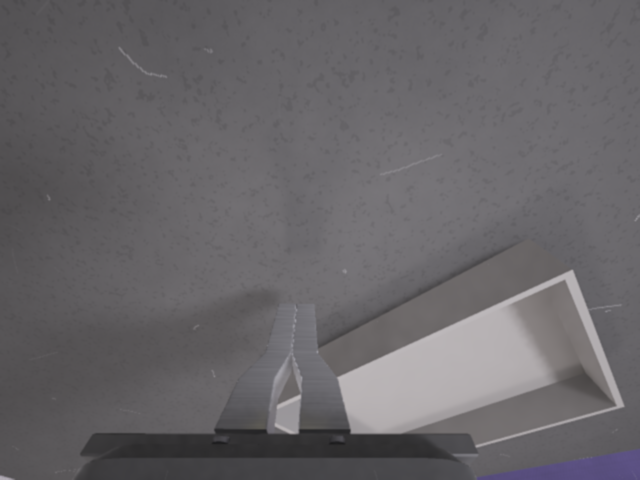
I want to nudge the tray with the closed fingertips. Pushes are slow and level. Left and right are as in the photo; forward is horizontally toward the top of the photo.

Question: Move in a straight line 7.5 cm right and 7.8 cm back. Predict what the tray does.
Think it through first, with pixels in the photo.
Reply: The push goes from (296, 312) to (408, 389).
In the photo, it goes mostly right.
The center of mass is at (426, 382). Projected to the push's height, it's at (434, 405).
The push's line passes through the center of mass.
Pushing right, through the center of mass, slides it with almost no turn.
Answer: It slides along with almost no turn.

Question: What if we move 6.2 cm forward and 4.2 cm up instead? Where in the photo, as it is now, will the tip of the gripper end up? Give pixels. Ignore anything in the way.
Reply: (273, 271)

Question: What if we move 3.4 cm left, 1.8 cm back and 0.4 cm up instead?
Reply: (238, 340)

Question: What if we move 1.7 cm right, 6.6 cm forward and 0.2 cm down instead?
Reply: (330, 196)

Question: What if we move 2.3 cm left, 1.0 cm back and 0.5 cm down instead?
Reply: (258, 318)

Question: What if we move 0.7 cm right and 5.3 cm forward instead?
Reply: (307, 226)
